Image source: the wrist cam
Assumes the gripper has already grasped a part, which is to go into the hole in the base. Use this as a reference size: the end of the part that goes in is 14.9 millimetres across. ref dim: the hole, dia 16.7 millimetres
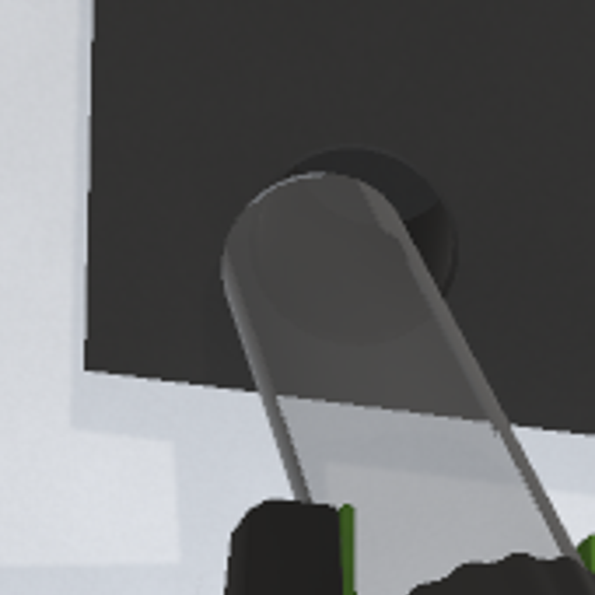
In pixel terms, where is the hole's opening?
(353, 247)
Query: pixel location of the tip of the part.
(313, 258)
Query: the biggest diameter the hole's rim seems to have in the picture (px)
197
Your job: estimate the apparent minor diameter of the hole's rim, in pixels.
186
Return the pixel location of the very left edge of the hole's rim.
(258, 222)
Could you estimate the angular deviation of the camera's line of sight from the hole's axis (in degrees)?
21
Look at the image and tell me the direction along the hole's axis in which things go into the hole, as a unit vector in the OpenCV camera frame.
[0.06, -0.54, 0.84]
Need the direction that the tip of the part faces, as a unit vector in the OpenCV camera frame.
[-0.22, -0.59, 0.78]
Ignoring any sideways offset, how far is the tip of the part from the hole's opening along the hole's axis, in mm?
11.4 mm
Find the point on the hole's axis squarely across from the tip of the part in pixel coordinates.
(342, 299)
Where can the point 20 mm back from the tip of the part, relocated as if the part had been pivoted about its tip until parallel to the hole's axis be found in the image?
(285, 362)
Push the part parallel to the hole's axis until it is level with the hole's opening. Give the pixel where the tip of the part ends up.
(327, 208)
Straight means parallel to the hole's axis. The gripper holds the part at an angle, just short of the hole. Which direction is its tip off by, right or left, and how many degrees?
Left, 16 degrees
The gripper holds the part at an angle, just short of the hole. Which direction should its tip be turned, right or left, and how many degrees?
Right, 16 degrees
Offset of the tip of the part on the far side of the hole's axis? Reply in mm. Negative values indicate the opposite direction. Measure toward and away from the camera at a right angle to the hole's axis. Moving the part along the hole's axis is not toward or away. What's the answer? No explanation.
-2.8
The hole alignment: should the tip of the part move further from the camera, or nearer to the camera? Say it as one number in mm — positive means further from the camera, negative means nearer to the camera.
2.8
